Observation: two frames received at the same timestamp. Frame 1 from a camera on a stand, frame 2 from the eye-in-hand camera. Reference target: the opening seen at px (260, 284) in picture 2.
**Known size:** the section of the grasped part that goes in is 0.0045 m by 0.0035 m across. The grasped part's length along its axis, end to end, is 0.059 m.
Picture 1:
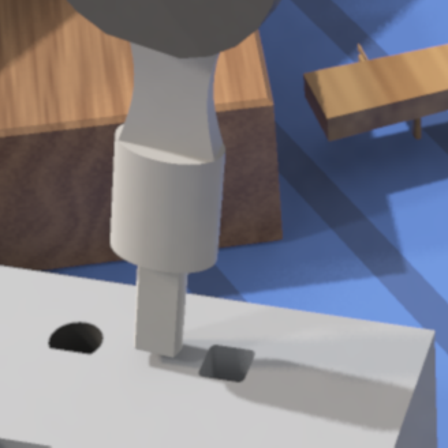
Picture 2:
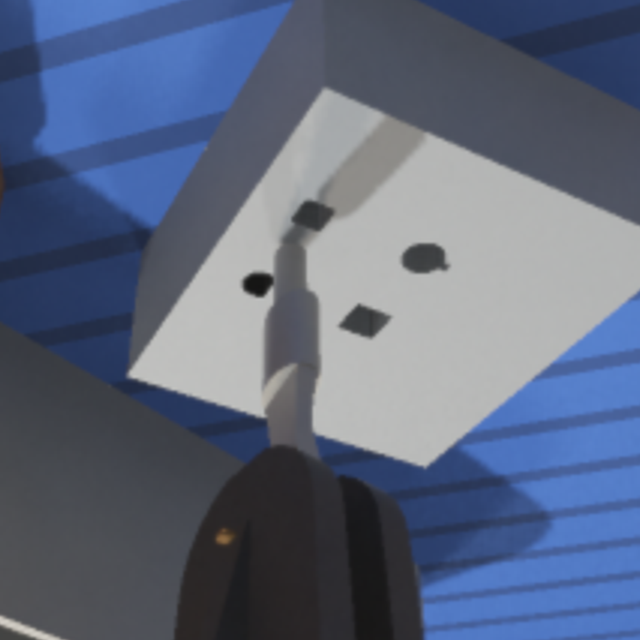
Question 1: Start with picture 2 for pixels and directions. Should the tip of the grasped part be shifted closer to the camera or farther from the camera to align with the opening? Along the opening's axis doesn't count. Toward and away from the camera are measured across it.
Farther

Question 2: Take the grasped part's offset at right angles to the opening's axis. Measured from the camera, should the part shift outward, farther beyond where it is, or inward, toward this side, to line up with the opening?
Outward
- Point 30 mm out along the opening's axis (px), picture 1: [40, 86]

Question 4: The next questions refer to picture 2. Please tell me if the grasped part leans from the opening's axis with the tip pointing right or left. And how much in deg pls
0°

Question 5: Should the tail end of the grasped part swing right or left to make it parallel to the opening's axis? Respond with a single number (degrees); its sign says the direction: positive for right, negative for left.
0

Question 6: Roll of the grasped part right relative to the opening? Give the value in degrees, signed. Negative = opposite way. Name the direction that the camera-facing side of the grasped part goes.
-2
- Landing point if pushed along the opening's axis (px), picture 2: [291, 248]
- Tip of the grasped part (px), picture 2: [291, 255]
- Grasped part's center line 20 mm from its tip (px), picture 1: [168, 175]
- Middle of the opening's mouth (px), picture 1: [75, 340]

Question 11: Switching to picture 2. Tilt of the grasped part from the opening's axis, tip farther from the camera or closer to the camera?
Farther

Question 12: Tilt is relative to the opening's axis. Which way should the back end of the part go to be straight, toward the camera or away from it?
Away from the camera, by 7°.
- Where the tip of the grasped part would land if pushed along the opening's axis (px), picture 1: [159, 355]
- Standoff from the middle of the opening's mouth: 1 mm
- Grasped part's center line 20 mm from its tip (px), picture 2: [291, 366]
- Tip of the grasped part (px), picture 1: [158, 344]
